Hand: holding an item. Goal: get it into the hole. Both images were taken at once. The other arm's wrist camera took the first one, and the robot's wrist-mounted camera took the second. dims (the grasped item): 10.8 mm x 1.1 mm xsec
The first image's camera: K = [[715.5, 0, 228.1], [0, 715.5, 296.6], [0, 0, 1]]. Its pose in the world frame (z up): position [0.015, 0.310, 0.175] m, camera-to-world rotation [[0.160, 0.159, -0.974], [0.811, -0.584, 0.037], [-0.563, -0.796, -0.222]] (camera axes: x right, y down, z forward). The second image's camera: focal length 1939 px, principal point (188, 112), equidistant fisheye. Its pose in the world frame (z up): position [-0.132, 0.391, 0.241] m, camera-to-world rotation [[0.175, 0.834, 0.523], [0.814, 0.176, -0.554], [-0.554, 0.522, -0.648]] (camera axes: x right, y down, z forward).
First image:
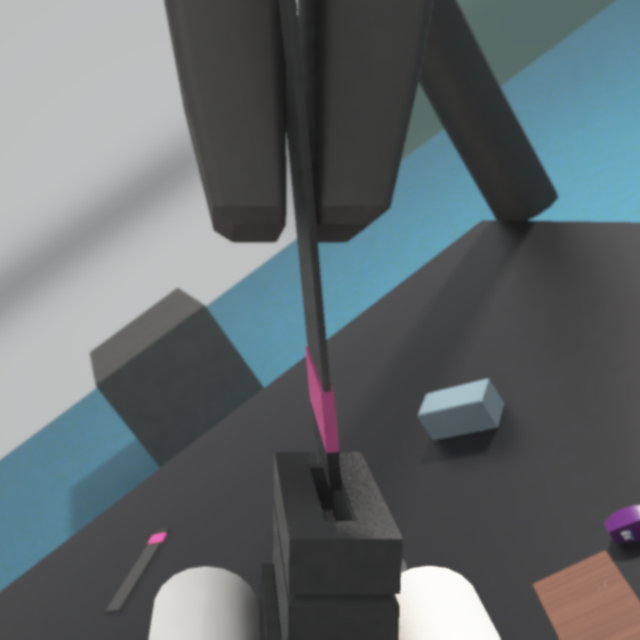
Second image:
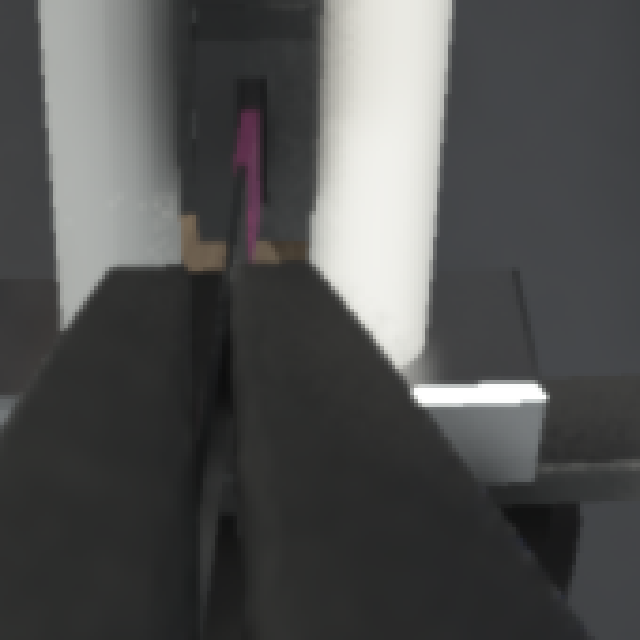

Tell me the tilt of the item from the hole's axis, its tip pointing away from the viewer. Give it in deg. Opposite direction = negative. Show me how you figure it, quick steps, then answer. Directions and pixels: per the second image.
If it were straight, the item would be seen about 33° from end-on
It's seen about 42° from end-on
Its tail end leans 42 - 33 = 9° away from the viewer, so its tip points toward the viewer
=> -9

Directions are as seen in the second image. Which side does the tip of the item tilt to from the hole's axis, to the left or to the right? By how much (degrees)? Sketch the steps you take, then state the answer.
Tip at (255, 129)
30 mm back along its center line: (216, 423)
If it were straight, that would be at (272, 374)
The difference has a component of 60.2 px to the left
At about 15.03 px/mm, that's 60.2 / 15.03 = 4.0 mm
Its tail end leans asin(4.0 / 30) = 8° that way, so its tip points to the right
=> Right, 8°

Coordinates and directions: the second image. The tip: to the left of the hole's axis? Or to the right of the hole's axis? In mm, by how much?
Right, 0.2 mm
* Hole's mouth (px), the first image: (329, 489)
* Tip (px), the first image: (326, 459)
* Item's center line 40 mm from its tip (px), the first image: (287, 33)
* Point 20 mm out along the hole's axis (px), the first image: (334, 283)
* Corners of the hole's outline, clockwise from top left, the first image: (309, 464), (333, 464), (353, 519), (325, 519)
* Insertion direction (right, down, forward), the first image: [0.00, 0.99, 0.16]
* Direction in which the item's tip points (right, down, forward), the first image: [0.12, 0.94, 0.31]
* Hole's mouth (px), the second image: (254, 144)
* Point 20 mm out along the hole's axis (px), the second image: (264, 296)
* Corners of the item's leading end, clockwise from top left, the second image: (247, 76), (261, 76), (263, 180), (249, 180)
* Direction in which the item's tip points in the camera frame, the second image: [0.11, -0.65, 0.75]
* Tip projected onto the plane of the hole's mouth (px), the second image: (254, 116)
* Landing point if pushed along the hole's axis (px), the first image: (326, 478)

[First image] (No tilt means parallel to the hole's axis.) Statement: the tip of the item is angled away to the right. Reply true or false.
true

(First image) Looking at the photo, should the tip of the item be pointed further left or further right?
It should be pointed further left.

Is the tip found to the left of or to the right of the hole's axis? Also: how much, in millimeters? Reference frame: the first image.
Left, 0.4 mm
